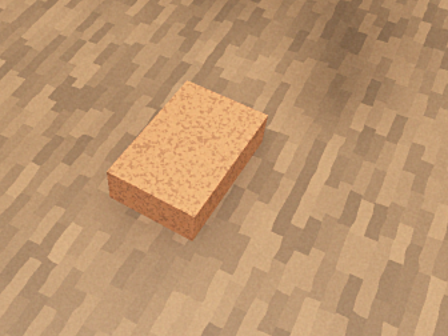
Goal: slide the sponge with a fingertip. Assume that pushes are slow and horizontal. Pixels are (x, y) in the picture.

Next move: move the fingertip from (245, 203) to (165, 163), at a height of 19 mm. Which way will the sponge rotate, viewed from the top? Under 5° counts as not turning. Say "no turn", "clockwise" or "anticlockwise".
clockwise

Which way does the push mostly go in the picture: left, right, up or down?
left
